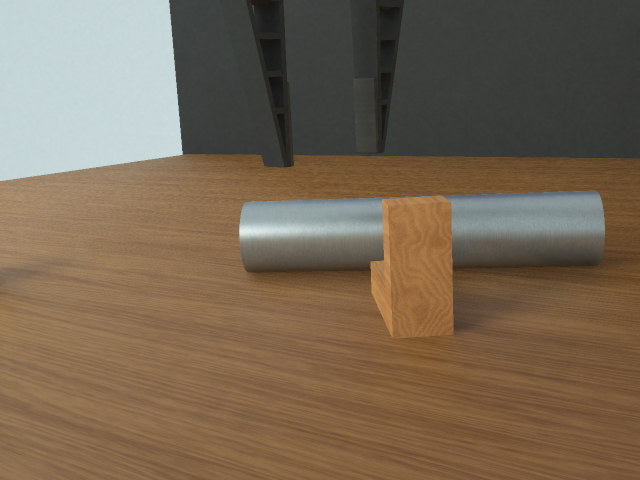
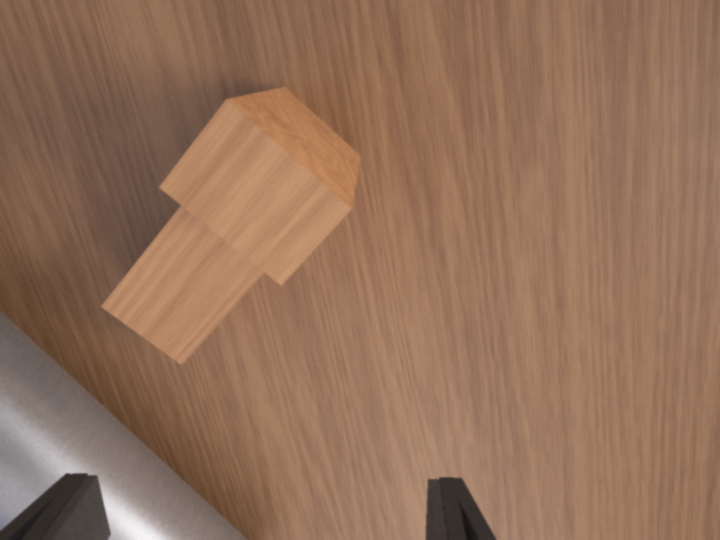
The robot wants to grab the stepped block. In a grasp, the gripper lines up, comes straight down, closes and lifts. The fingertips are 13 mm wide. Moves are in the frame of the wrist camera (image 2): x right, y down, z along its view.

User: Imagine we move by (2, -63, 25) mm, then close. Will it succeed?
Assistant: Yes.

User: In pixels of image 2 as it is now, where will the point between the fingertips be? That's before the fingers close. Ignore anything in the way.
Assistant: (295, 164)
